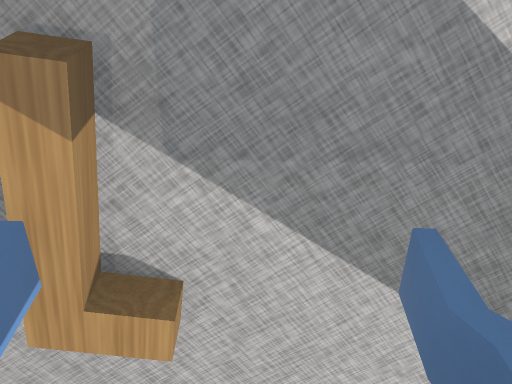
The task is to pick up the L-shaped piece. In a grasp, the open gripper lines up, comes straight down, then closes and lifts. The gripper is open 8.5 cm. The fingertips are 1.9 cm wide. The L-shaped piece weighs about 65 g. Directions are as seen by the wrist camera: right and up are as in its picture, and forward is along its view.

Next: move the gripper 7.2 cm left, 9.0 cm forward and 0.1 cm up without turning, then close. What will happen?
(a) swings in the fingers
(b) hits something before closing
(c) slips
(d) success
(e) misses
d

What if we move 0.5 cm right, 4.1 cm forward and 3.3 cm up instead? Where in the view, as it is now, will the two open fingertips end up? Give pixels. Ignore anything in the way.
(109, 134) and (380, 138)

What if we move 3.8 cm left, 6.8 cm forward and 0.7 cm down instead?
(15, 250) and (245, 254)

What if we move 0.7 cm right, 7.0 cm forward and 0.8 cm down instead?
(139, 253) and (366, 257)

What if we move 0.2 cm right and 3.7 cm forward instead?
(95, 239) and (373, 244)
